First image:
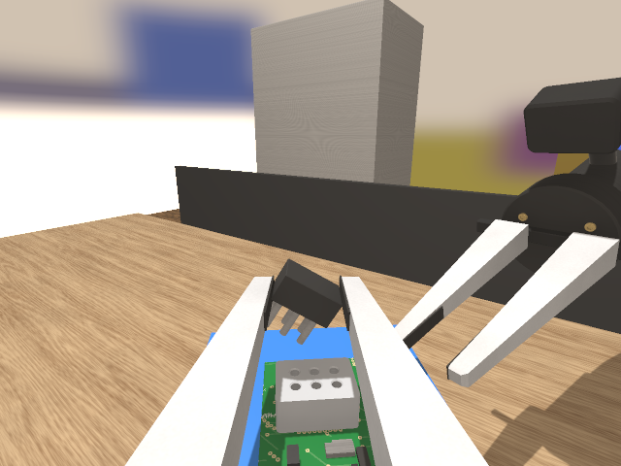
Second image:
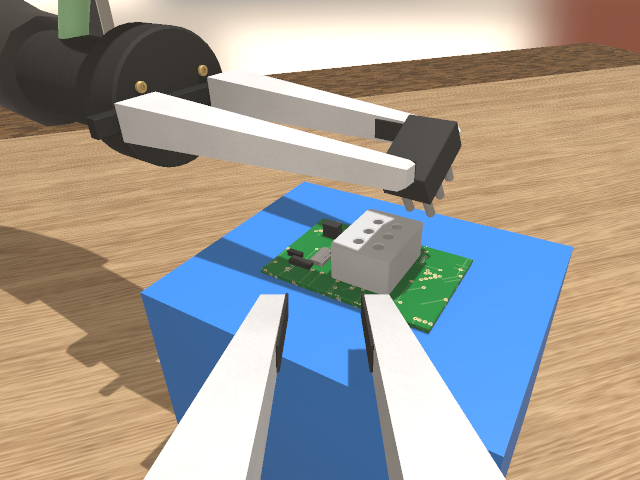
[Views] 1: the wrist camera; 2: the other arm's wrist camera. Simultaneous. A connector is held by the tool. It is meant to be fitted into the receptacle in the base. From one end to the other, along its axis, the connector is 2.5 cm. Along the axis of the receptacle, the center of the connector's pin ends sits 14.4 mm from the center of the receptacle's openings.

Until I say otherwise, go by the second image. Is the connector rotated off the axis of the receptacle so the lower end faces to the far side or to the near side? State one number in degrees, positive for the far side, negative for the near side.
27
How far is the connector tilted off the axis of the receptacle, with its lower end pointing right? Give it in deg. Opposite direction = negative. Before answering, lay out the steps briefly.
Lower end at [429, 193]
20 mm back along its center line: [419, 156]
If it were straight, that would be at [434, 139]
The difference has a component of 15.2 px left
At about 3.08 px/mm, that's 15.2 / 3.08 = 4.9 mm
Its rear end leans asin(4.9 / 20) = 14° that way, so its lower end points right
Answer: 14
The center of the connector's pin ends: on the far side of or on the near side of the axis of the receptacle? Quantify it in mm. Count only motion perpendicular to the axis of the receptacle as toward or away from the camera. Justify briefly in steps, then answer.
The second image: lower end at [429, 193], receptacle at [378, 233]
The first image: lower end at [283, 327], receptacle at [315, 377]
Let g be the gap along the axis, d the offset away from the second image's camera, and s the offset to the right in the second image
s ≈ 17.5 mm
In the second image it looks 15.0 mm out along the axis: 0.86 g + 0.52 d - 0.03 s = 15.0
In the first image it looks -13.6 mm across the axis (right is positive): -0.88 d - 0.47 s = -13.6
Solving: g = 14.4 mm, d = 6.1 mm
Answer: far side, 6.1 mm
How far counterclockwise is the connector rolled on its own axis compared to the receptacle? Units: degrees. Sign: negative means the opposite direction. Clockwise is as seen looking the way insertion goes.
-4
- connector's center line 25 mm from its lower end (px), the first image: [314, 281]
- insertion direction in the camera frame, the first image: [0.00, 0.96, 0.29]
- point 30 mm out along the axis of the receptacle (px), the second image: [381, 156]
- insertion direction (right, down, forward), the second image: [0.03, 0.85, 0.52]
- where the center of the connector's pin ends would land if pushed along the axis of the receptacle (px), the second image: [426, 227]
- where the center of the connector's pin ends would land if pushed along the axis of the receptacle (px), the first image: [284, 357]
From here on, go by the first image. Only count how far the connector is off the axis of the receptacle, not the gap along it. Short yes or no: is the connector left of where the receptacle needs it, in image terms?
Yes
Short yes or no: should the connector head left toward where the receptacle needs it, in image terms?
No
